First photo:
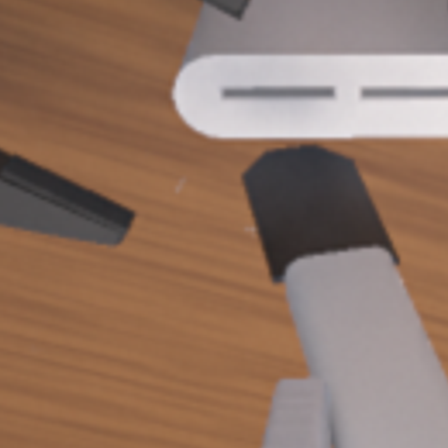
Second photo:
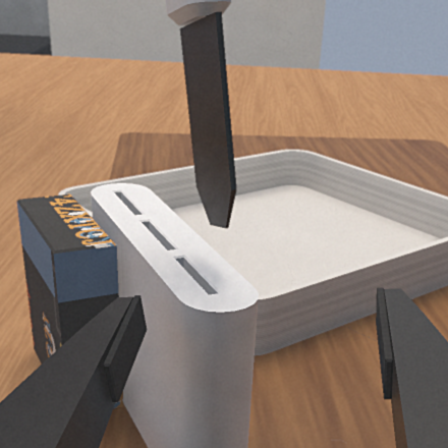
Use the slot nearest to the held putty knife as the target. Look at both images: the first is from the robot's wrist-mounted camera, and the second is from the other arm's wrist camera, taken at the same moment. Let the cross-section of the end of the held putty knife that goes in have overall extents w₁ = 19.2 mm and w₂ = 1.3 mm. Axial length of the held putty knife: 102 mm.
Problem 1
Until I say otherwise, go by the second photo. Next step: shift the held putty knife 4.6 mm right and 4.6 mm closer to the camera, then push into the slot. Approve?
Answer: Not yet. That move goes the wrong way. Swing the held putty knife's back end 7° right and 13° closer to the camera, pivoting on its tip. Shift the held putty knife 4.6 mm left and 4.6 mm closer to the camera. Then guide it straight in.
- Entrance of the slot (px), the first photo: [278, 94]
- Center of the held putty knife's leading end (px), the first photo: [290, 148]
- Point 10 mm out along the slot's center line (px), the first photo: [273, 121]
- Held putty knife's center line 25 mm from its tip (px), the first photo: [317, 220]
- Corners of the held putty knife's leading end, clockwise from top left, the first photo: [265, 150], [314, 143], [314, 146], [265, 153]
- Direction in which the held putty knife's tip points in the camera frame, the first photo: [-0.28, -0.51, 0.81]
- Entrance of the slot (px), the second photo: [195, 273]
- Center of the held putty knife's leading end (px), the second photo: [219, 226]
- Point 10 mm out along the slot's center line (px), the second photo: [196, 228]
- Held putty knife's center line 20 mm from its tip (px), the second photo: [209, 127]
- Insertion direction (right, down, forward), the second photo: [-0.04, 0.85, 0.52]
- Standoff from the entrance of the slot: 9.0 mm
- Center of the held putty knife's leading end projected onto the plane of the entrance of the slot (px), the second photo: [217, 266]
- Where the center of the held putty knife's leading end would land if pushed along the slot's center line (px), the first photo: [293, 123]
